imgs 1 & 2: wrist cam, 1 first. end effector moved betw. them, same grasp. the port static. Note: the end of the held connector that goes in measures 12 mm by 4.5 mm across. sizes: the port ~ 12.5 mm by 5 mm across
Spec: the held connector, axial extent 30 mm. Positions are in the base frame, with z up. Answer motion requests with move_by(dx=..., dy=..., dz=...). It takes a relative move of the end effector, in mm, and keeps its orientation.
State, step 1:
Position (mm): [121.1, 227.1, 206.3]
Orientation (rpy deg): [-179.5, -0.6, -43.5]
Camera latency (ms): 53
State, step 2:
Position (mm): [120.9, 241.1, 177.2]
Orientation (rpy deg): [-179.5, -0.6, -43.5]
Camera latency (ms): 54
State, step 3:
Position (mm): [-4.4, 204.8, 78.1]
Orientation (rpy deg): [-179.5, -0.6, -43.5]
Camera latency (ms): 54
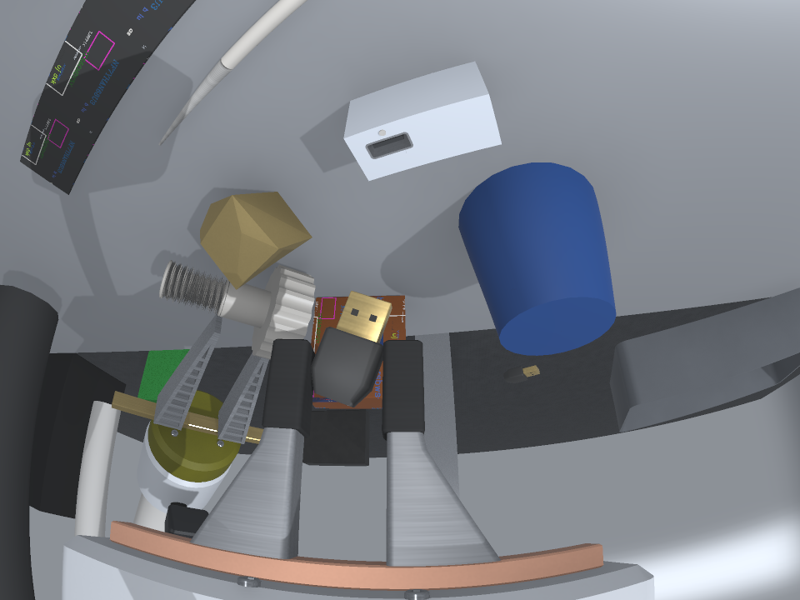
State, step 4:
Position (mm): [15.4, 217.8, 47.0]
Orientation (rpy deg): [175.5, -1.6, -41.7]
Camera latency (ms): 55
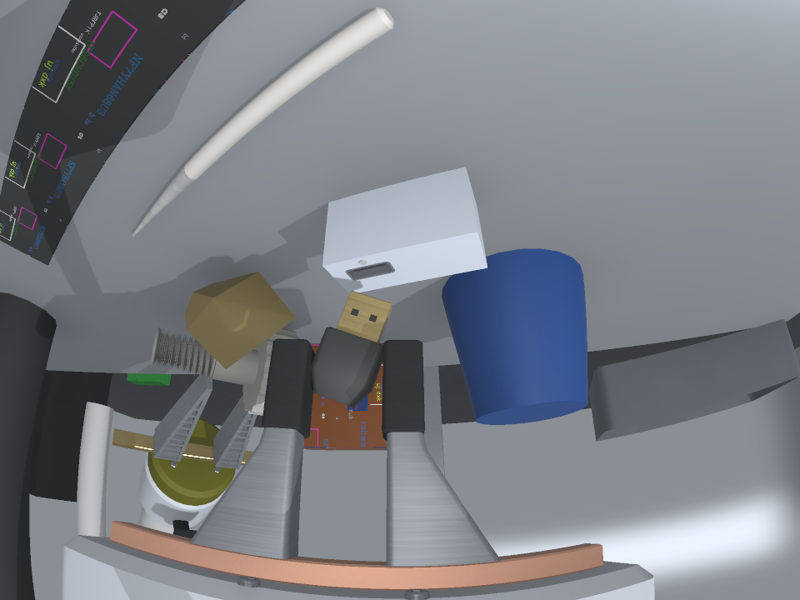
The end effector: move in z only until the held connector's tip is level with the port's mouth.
move_by(dx=0.0, dy=0.0, dz=-8.6)
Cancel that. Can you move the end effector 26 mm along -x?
move_by(dx=-26.0, dy=0.0, dz=0.0)
